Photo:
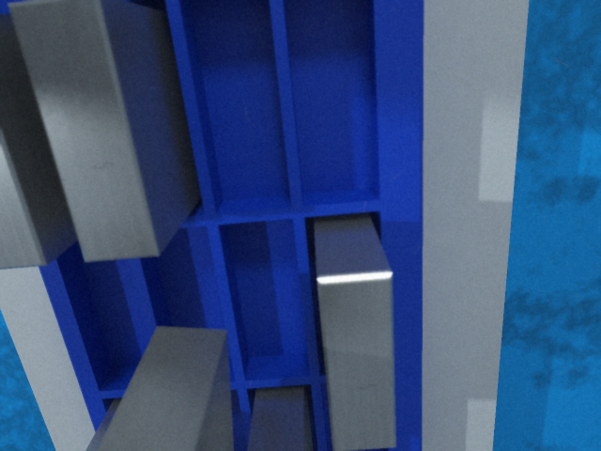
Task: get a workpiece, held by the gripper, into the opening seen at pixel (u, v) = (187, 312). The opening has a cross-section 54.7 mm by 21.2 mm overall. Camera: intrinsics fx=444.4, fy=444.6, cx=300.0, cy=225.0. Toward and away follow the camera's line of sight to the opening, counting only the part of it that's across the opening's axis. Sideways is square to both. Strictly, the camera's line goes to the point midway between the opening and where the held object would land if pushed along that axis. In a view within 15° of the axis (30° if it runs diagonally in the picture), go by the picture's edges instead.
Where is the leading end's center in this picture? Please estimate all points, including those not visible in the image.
x=200, y=401
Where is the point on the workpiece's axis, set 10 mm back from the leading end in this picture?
x=190, y=436
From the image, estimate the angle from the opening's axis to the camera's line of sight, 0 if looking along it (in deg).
35°
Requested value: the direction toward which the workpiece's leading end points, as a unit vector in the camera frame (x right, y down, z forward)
[0.04, -0.46, 0.89]
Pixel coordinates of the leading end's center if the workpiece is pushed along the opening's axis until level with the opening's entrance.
x=219, y=337
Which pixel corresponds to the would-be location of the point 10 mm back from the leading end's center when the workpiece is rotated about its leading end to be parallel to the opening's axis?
x=191, y=433
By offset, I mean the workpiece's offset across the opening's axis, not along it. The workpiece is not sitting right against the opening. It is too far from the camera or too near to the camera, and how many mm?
Too far from the camera, by 5.3 mm.
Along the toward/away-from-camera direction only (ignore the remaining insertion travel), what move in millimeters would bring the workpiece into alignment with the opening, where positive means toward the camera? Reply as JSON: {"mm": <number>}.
{"mm": 5.3}
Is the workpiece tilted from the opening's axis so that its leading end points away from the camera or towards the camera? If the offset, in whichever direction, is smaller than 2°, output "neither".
towards
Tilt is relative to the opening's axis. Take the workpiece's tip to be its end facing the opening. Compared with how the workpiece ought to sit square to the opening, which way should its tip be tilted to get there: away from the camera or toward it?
Away from the camera
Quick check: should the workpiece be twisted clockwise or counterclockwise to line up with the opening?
counterclockwise
